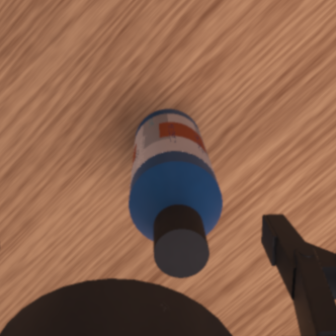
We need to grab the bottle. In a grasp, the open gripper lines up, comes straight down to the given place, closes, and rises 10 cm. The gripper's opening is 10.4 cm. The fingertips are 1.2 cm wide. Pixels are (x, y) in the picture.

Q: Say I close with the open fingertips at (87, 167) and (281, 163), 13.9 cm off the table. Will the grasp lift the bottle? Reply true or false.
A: false
